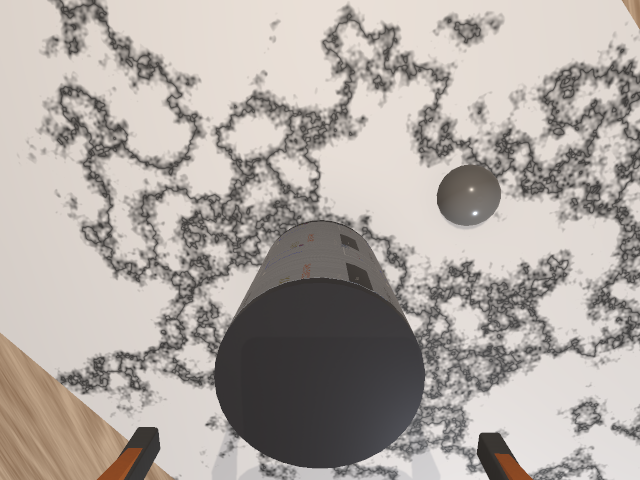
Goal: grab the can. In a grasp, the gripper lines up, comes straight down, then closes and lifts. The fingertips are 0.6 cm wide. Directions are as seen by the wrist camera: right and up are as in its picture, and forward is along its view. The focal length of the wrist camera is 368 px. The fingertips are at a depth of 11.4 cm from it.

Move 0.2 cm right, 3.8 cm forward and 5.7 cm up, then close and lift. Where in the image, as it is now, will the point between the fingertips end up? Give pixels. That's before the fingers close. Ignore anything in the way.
(324, 251)

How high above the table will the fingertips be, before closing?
7.8 cm

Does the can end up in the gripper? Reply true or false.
false

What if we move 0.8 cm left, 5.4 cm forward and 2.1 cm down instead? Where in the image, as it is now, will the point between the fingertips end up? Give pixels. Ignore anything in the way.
(302, 422)

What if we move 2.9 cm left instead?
(225, 440)

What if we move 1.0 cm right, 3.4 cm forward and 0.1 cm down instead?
(342, 396)
